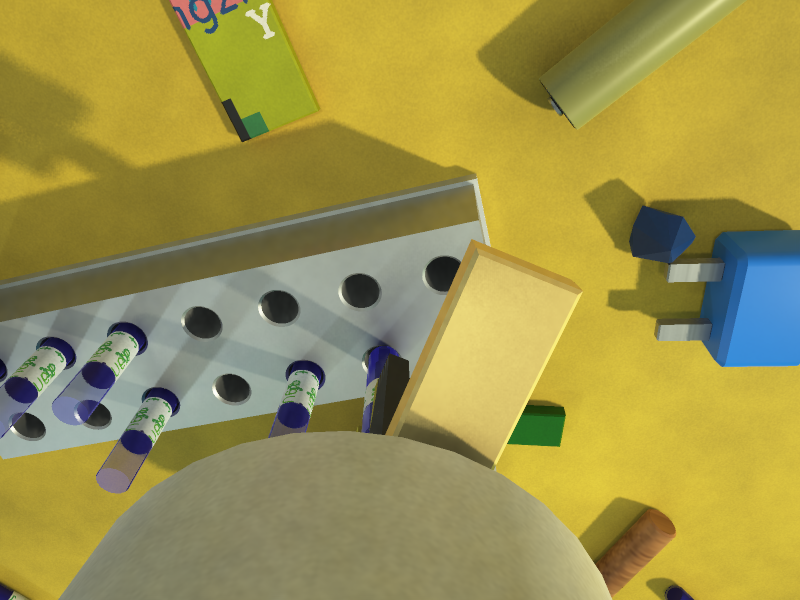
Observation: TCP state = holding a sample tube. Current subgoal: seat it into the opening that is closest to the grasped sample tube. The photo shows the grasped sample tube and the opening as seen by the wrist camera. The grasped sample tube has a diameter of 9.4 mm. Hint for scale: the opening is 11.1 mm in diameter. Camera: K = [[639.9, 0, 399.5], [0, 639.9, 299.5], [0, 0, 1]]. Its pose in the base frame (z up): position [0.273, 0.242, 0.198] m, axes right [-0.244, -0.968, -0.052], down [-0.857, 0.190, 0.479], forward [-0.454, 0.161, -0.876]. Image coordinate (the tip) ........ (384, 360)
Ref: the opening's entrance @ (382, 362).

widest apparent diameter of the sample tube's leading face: 28 px
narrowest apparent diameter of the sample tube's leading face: 27 px
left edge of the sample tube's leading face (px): (370, 358)
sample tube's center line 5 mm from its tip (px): (384, 364)
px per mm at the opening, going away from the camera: 2.7
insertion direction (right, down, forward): [0.05, -0.48, 0.88]
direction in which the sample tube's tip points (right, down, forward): [-0.02, -0.19, 0.98]
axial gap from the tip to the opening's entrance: 1.5 mm
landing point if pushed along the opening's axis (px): (384, 357)
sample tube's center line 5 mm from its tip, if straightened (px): (383, 369)
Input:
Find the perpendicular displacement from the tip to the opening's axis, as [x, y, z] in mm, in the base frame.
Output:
[-1.7, 1.2, 0.0]
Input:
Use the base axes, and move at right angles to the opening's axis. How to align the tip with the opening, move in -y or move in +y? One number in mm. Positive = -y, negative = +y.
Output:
-1.2
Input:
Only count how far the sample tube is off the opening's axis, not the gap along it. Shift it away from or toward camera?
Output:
Away
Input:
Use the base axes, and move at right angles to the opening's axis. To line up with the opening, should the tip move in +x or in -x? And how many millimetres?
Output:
-x, 1.7 mm
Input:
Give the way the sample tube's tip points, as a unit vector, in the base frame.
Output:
[-0.28, 0.14, -0.95]
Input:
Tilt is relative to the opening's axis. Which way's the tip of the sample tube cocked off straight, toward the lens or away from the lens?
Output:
Away
